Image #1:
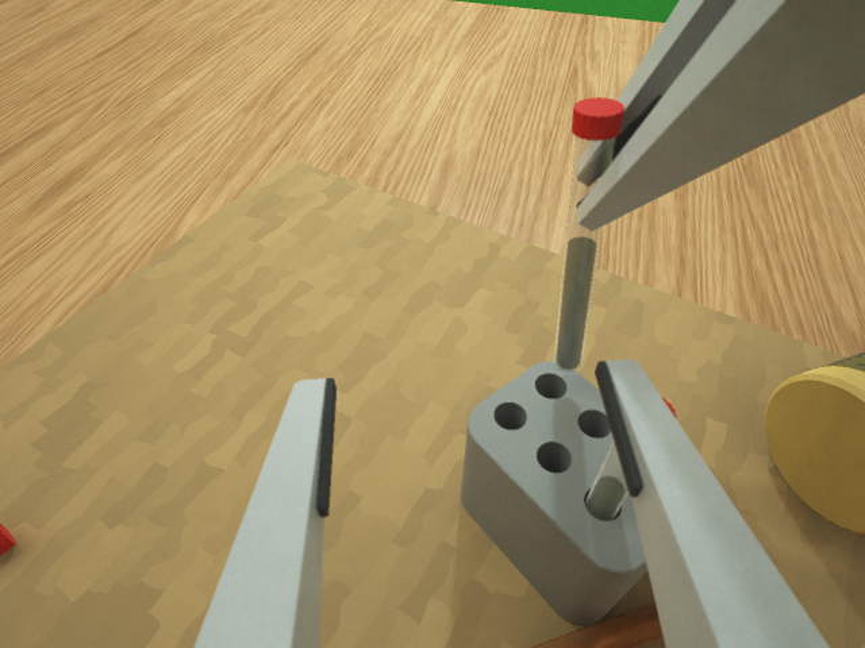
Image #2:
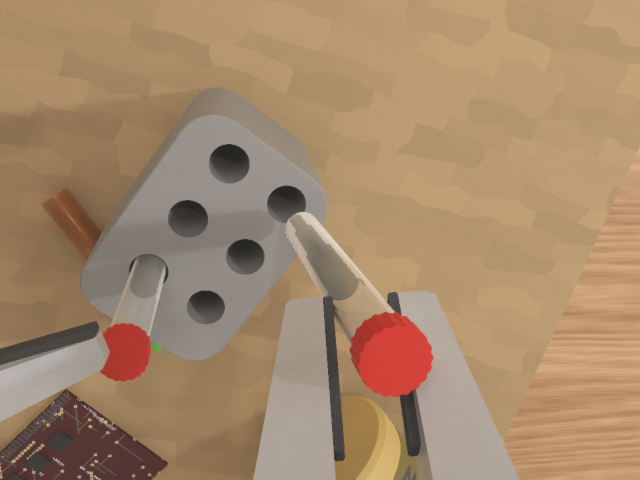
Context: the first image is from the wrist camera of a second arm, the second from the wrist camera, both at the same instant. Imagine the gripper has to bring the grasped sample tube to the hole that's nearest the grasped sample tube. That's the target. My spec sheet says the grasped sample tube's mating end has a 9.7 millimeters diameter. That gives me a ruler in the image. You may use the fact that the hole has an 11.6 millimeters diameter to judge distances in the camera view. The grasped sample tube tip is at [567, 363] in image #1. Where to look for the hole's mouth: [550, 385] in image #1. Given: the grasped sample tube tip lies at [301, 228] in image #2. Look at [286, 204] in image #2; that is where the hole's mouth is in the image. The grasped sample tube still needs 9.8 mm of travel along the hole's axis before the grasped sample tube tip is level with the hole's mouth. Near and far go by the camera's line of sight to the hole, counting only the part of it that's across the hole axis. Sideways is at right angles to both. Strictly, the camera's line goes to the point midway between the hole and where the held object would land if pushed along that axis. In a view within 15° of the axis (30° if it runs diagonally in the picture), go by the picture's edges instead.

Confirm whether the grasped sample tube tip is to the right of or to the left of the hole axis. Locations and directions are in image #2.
Right
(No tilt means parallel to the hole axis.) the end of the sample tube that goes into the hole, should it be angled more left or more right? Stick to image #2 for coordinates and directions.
right
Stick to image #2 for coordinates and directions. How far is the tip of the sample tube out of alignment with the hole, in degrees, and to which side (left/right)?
5.6 degrees, left
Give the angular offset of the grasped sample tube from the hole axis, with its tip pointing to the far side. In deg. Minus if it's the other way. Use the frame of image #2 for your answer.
4.9
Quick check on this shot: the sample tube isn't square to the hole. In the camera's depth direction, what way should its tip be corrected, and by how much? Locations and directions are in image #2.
Toward the camera, 4.9°
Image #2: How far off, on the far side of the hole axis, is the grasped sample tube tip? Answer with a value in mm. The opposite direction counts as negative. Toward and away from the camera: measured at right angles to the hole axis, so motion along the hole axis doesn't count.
5
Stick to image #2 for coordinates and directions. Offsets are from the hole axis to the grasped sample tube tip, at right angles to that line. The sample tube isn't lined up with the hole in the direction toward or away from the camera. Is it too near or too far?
Too far
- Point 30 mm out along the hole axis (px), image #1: [566, 331]
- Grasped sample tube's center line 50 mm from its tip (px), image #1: [581, 245]
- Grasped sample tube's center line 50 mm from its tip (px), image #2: [339, 281]
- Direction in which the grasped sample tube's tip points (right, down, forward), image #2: [-0.19, -0.25, 0.95]
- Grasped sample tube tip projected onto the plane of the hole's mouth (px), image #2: [298, 216]
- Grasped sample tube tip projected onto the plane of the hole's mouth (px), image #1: [562, 380]
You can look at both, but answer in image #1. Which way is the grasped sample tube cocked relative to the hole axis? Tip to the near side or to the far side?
Near side
